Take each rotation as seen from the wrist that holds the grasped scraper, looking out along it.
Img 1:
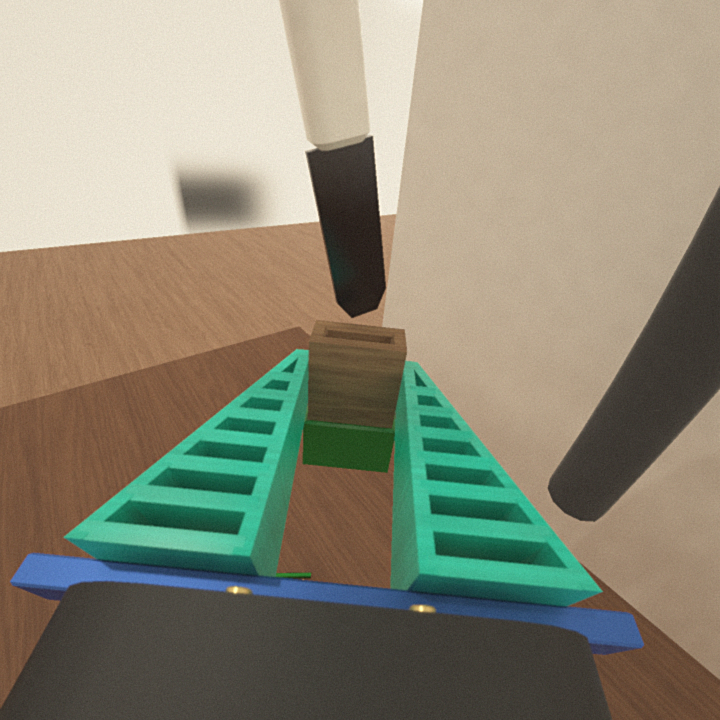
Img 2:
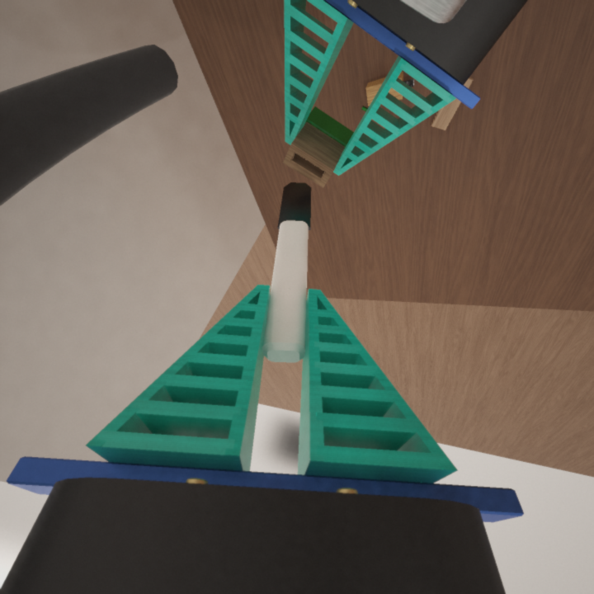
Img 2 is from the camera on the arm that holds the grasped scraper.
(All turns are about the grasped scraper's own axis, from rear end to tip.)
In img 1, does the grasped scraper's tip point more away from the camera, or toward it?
Away
